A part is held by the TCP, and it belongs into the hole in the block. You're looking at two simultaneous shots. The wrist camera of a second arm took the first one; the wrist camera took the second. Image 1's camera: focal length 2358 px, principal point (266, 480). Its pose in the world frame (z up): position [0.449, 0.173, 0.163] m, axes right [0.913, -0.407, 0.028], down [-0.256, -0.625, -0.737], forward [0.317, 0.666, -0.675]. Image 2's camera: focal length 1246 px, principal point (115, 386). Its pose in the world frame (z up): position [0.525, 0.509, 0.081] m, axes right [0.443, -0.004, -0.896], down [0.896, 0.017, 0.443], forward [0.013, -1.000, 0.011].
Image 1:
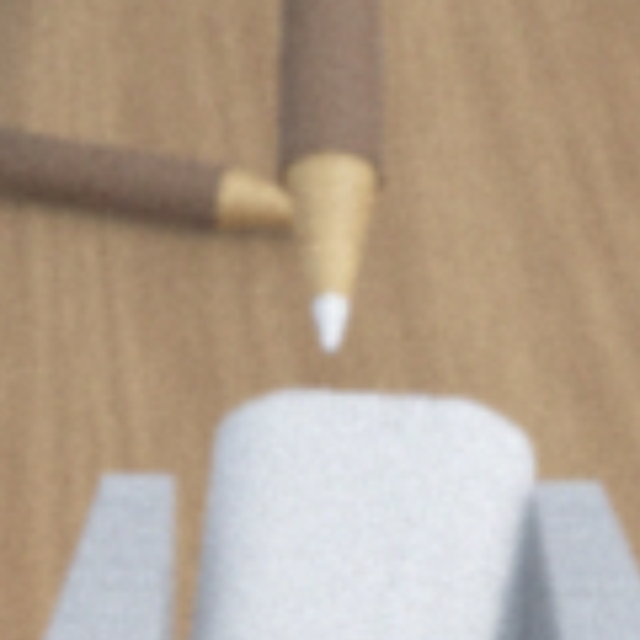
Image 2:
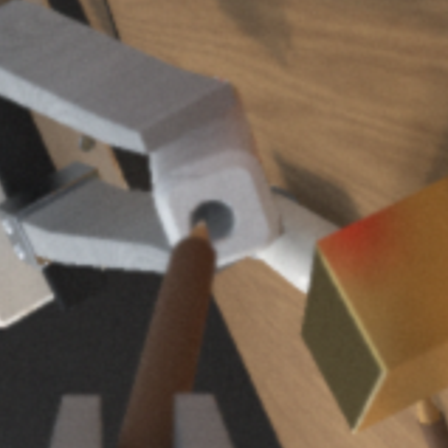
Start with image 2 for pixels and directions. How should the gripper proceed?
Swing the part's rear end 9° right and 3° away from the camera, pivoting on its leading end. Move the part 0.0018 m right and 0.0041 m away from the camera. Then push it straight in.
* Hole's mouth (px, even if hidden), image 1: (384, 453)
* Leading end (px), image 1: (330, 348)
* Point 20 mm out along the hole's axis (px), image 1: (401, 236)
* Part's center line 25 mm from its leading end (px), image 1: (330, 62)
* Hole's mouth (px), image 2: (212, 222)
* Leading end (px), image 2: (202, 222)
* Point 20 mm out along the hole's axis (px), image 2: (222, 272)
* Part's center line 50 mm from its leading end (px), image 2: (168, 365)
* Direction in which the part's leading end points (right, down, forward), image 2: [0.16, -0.52, 0.84]
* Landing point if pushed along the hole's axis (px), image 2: (199, 203)
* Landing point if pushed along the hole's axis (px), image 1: (321, 440)
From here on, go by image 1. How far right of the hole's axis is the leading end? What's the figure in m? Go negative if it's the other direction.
-0.0044
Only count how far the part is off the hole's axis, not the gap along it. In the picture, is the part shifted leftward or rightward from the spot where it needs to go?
It's shifted leftward.
